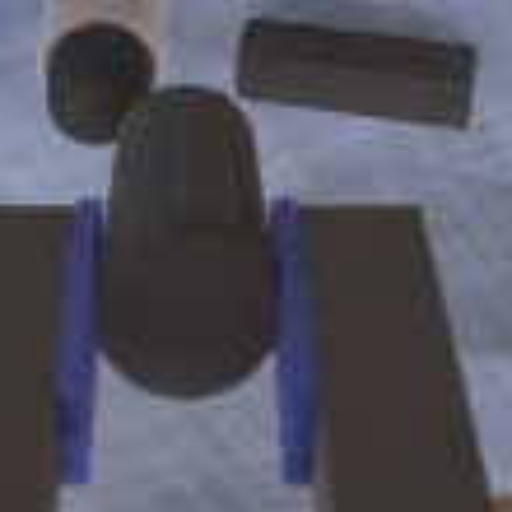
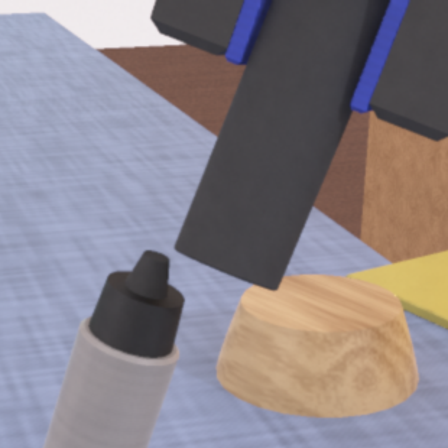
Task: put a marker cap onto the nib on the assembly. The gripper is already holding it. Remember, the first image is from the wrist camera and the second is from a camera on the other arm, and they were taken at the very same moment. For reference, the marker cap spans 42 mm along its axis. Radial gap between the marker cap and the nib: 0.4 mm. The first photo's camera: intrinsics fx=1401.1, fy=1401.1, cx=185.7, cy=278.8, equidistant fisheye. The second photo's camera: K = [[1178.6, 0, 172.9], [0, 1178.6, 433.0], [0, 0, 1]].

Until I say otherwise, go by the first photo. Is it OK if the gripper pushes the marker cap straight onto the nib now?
Not yet. Tilt the marker cap's tail end 16° away from the camera, pivoting on its leading end. Shift the marker cap 10.1 mm left and 0.6 mm toward the camera. Then push it straight on.
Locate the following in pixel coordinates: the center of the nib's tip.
(95, 129)
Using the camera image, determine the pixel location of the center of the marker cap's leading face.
(186, 149)
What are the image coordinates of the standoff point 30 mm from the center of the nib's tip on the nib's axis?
(79, 308)
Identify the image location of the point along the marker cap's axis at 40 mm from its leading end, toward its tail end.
(186, 307)
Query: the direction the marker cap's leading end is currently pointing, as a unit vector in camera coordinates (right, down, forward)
[0.00, -0.41, 0.91]
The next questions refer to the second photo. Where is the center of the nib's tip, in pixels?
(156, 256)
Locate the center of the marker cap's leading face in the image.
(225, 270)
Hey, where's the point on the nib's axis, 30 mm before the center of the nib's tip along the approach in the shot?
(225, 44)
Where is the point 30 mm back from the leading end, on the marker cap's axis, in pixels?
(311, 58)
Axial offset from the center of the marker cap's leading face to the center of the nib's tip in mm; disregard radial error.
2.4 mm
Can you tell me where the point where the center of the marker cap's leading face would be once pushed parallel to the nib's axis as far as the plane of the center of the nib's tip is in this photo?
(219, 285)
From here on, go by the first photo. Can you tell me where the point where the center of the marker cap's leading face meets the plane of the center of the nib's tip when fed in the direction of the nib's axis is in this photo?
(186, 137)
